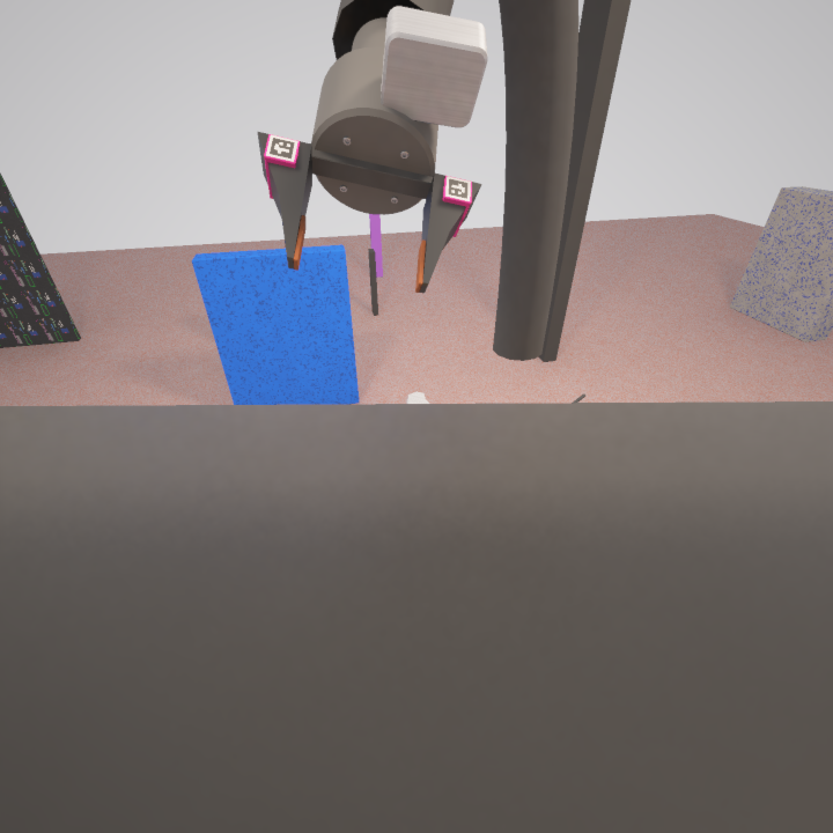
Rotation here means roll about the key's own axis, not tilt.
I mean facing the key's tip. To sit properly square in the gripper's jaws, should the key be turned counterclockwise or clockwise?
Clockwise
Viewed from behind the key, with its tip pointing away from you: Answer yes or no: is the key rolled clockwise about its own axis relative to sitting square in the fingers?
Yes
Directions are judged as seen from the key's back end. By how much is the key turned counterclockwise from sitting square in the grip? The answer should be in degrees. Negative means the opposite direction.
-15
